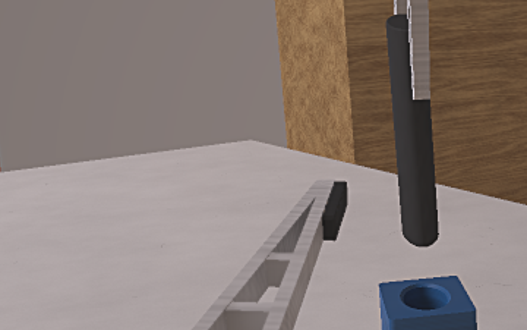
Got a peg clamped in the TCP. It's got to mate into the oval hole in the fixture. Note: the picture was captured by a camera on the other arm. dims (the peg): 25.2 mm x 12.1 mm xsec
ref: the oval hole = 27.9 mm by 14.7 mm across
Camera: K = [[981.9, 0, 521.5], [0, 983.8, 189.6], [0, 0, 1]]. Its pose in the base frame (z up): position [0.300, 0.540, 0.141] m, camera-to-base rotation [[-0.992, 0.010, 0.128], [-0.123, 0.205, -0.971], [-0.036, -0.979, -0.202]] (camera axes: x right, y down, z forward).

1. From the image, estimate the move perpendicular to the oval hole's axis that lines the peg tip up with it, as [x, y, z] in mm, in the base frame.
[-2.0, 6.6, 0.0]

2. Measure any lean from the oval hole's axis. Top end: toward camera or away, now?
toward

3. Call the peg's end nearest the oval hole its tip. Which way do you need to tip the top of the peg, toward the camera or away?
away

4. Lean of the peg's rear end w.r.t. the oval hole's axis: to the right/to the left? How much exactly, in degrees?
1 deg left

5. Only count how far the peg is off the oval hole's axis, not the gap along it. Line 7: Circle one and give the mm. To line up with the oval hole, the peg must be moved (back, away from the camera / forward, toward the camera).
Forward, toward the camera, 6.9 mm

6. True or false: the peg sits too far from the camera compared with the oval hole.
True

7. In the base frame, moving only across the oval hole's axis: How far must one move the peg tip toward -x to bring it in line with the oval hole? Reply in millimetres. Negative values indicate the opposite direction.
2.0

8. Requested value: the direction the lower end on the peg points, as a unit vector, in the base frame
[0.03, -0.17, -0.99]
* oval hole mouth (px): [425, 296]
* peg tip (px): [420, 232]
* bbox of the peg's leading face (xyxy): [403, 219, 437, 247]
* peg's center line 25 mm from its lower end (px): [415, 162]
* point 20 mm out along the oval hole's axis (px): [421, 238]
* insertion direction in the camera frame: [0.04, 0.98, 0.20]
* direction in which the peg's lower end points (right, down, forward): [0.03, 0.93, 0.37]
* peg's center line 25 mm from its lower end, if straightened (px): [416, 159]
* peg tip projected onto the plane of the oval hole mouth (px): [423, 290]
